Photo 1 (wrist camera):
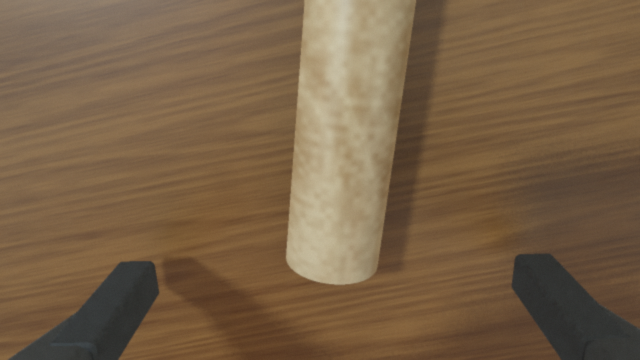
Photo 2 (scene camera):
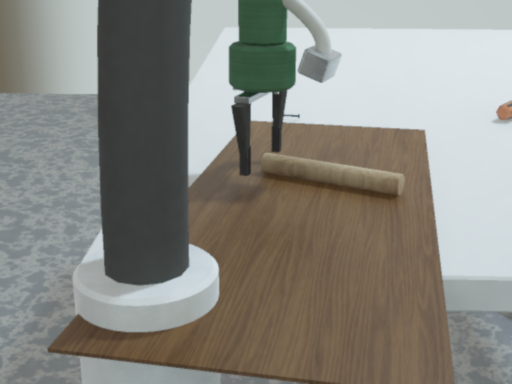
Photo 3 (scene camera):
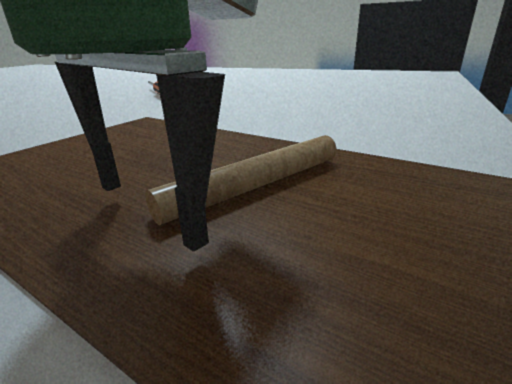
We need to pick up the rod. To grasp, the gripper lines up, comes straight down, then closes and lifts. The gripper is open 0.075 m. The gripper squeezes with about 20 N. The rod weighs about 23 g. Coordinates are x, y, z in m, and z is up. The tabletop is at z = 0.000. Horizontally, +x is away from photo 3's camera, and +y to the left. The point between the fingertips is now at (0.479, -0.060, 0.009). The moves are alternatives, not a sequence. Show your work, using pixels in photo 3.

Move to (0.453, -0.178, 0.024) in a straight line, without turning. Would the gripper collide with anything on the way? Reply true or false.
Path of the gripper's tip: (147, 211) to (409, 206)
Height above the table: 0.009 m to 0.024 m
After 0.036 m, a finger hits the rod at (165, 188).
Answer: true

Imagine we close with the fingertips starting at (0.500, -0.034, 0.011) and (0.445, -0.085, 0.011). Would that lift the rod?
Open fingertips: (111, 191) and (181, 249)
Their height above the table: 0.011 m
Way in: clear.
Between the pads: nothing. They close 0.005 m to the side of it.
Answer: No.

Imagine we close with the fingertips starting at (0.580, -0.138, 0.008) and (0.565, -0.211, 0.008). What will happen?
Open fingertips: (284, 145) and (384, 149)
Their height above the table: 0.008 m
Way in: clear.
The fingers overlap it by 0.009 m from their tips.
They only catch its edge, so the first finger pushes it aside.
Answer: A finger catches its edge, and pushes it aside.

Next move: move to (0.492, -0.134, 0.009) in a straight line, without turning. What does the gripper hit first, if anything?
Path of the gripper's tip: (147, 211) to (291, 195)
Height above the table: 0.009 m to 0.009 m
After 0.054 m, a finger hits the rod at (205, 181).
Answer: The rod

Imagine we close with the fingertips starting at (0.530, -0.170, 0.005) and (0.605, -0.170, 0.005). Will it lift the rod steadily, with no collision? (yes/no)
Open fingertips: (339, 173) and (320, 138)
Their height above the table: 0.005 m
Way in: clear.
The fingers overlap it by 0.014 m from their tips.
They meet a corner or a slope.
That's too steep for friction to hold.
Answer: no

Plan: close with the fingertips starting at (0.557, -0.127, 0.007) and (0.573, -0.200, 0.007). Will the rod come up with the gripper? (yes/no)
Open fingertips: (272, 156) and (366, 147)
Their height above the table: 0.007 m
Way in: clear.
The fingers overlap it by 0.012 m from their tips.
They meet a corner or a slope.
That's too steep for friction to hold.
Answer: no

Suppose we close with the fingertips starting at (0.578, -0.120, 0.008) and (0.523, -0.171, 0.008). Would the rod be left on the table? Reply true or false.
Open fingertips: (261, 147) and (344, 173)
Their height above the table: 0.008 m
Way in: clear.
The fingers overlap it by 0.011 m from their tips.
Width at the pads: 0.018 m
Once gripped, the pads press on it head-on.
Weight: about 23 g
Center of mass: (256, 172), 0.039 m horizontally from the middle of where it's gripped
The pads can hold that.
Answer: false

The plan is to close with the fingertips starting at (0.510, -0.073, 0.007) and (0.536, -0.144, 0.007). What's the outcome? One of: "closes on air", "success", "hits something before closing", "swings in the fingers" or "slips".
Open fingertips: (185, 186) and (298, 167)
Their height above the table: 0.007 m
Way in: a finger hits the rod at (298, 152).
Answer: hits something before closing
